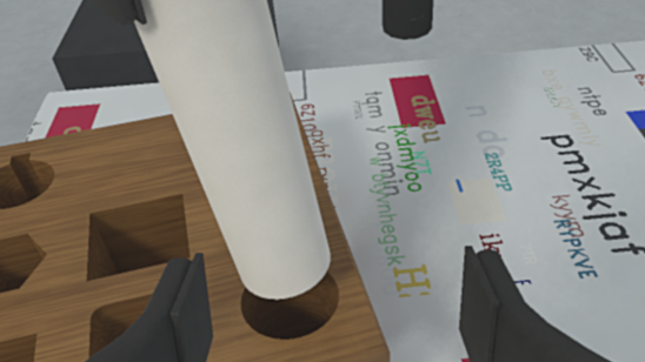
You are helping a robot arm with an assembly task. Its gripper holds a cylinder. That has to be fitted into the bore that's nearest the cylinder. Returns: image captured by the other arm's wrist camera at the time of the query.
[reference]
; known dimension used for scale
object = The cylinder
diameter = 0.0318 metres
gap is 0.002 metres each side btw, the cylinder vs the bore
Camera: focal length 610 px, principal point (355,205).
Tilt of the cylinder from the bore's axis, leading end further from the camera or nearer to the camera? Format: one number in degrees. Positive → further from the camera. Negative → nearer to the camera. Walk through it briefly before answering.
If it were straight, the cylinder would be seen about 42° from end-on
It's seen about 44° from end-on
Its upper end leans 44 - 42 = 2° further from the camera, so its leading end points nearer to the camera
Final answer: -2
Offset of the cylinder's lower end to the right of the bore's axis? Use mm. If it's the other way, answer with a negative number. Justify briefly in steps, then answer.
Leading end at (285,262), bore at (290,297)
Gap along the axis ≈ 16.4 mm
Pushed straight in, it lands at (290,291)
Its miss has a component of 1.7 px to the right
Scale that way ≈ 2.77 px/mm
Offset = 1.7 / 2.77 = 0.6 mm
Final answer: 0.6
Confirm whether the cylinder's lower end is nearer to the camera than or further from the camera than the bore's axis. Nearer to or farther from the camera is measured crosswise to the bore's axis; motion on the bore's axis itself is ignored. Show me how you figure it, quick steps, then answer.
Leading end at (285,262), bore at (290,297)
Gap along the axis ≈ 16.4 mm
Pushed straight in, it lands at (290,291)
Its miss has a component of 5.7 px further from the camera
Scale that way ≈ 2.15 px/mm
Offset = 5.7 / 2.15 = 2.7 mm
Final answer: further
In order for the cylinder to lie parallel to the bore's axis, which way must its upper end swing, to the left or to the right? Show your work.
Leading end at (285,262)
50 mm back along its center line: (247,149)
If it were straight, that would be at (264,148)
The difference has a component of 16.5 px to the left
At about 3.47 px/mm, that's 16.5 / 3.47 = 4.8 mm
Its upper end leans asin(4.8 / 50) = 6° that way, so its leading end points to the right
Final answer: right
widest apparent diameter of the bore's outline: 99 px
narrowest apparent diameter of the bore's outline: 77 px
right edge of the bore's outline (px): (338,288)
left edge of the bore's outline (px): (240,307)
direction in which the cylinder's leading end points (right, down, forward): [0.14, 0.72, 0.68]
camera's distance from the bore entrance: 22.5 cm
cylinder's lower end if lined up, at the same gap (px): (284,268)
